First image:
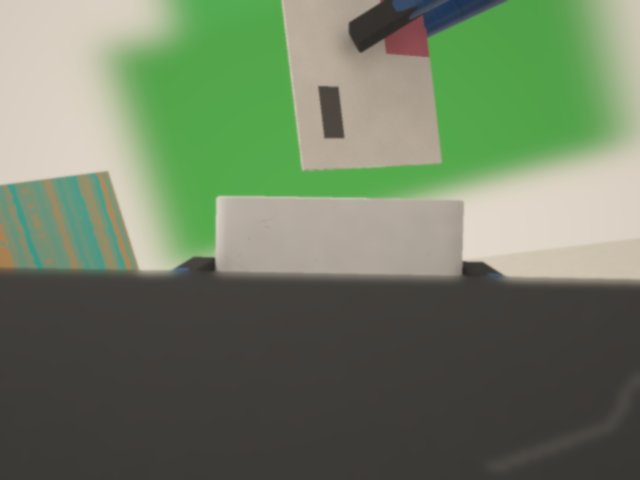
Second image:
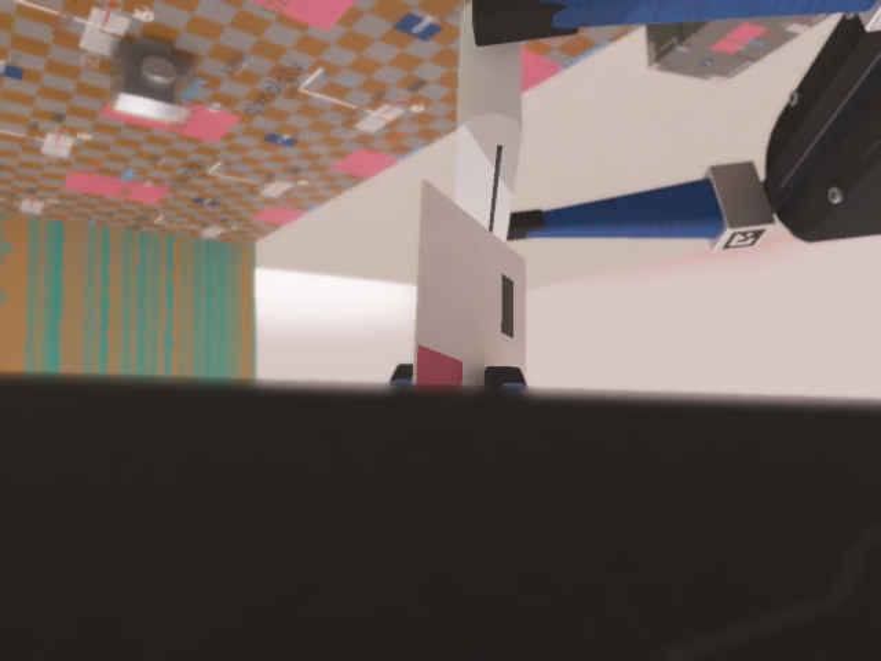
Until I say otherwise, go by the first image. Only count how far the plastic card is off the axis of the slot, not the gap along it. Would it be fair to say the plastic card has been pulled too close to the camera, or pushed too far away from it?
pushed

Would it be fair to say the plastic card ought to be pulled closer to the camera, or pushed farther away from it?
pulled

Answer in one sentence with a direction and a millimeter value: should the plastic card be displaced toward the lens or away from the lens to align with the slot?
It should be displaced 3.6 mm toward the lens.

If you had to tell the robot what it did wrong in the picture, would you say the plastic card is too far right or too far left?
I'd say it's too far right.

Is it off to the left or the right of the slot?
right

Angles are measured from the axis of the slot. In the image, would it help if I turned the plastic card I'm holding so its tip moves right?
No

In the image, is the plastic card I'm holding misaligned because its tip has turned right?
Yes

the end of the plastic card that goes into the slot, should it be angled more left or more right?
left
